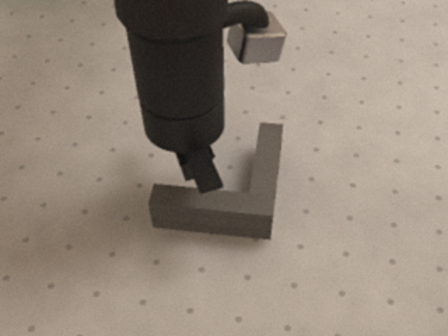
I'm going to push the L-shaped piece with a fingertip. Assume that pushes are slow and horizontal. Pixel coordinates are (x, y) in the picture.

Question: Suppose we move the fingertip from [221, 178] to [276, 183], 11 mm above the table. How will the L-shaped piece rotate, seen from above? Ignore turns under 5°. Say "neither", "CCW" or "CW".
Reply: CW
